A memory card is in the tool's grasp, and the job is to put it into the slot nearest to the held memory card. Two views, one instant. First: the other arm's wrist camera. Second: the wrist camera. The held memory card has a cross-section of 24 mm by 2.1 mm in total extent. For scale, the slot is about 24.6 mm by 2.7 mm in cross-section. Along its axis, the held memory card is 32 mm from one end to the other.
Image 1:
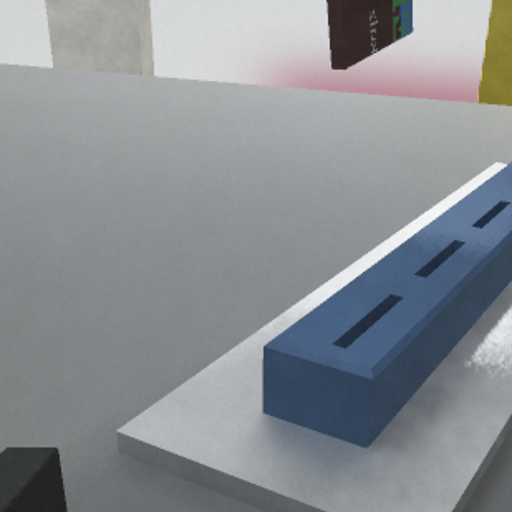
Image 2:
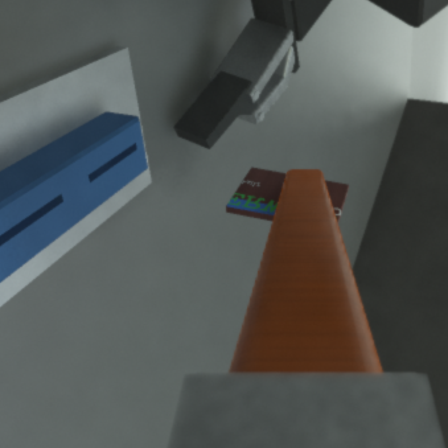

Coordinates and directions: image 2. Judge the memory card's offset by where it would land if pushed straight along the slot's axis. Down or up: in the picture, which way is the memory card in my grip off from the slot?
down
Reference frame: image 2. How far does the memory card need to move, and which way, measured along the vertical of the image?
1.2 mm toward the top
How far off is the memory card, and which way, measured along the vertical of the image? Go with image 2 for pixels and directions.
1.2 mm toward the bottom
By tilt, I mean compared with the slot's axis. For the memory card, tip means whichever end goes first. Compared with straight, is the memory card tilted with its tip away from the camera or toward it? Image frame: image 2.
It's tilted with its tip toward the camera.
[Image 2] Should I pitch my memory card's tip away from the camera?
Yes.
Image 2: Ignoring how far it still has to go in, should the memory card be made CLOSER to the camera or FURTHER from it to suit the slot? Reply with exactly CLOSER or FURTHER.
CLOSER
